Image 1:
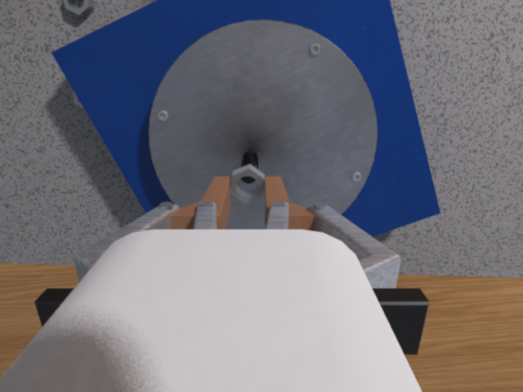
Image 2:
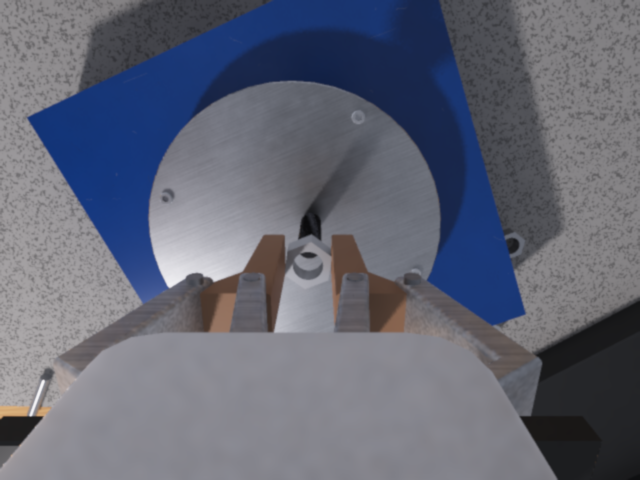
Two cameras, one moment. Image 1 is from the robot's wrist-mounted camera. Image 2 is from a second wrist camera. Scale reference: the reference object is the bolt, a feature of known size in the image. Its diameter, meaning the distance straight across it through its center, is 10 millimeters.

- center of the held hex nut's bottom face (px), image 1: (247, 181)
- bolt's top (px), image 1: (248, 175)
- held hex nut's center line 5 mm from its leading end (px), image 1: (247, 184)
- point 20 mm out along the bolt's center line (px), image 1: (247, 188)
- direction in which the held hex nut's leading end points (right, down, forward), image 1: [0.00, -0.37, 0.93]
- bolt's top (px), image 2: (309, 247)
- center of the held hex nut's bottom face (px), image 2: (308, 257)
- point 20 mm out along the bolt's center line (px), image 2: (307, 267)
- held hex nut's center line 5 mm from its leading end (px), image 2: (308, 262)
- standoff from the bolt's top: 9.6 mm
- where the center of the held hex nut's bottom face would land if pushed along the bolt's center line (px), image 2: (309, 248)
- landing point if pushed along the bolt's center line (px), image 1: (248, 175)
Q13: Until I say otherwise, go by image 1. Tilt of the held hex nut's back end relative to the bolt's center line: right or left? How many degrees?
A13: 0°
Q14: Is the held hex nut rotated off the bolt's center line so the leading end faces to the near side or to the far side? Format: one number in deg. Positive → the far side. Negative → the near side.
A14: 0
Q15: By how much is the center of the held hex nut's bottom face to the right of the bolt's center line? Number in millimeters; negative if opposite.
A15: 0.0
